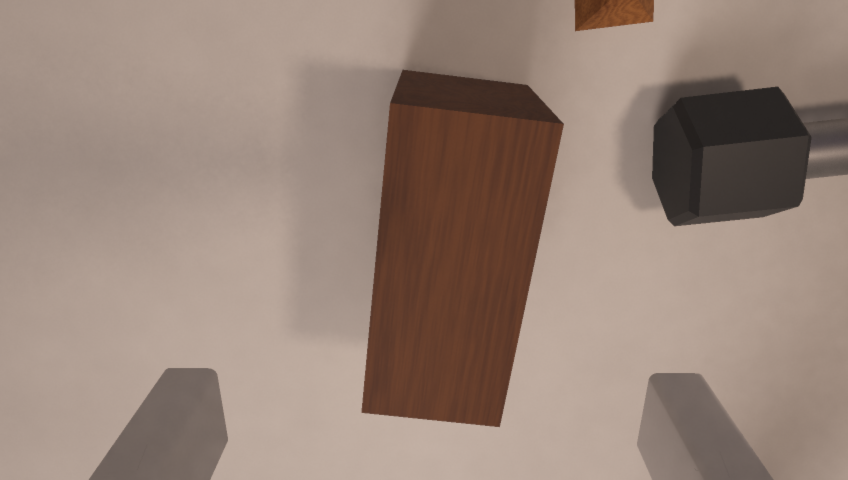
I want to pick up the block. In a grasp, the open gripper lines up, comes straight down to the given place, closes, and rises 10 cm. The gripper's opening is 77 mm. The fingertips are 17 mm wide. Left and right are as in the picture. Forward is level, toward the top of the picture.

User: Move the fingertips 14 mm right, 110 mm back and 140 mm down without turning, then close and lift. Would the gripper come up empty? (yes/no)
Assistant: yes

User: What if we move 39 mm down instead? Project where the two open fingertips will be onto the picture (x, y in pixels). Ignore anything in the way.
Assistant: [275, 303] and [590, 305]

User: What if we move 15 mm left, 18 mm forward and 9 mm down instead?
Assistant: [147, 295] and [558, 298]
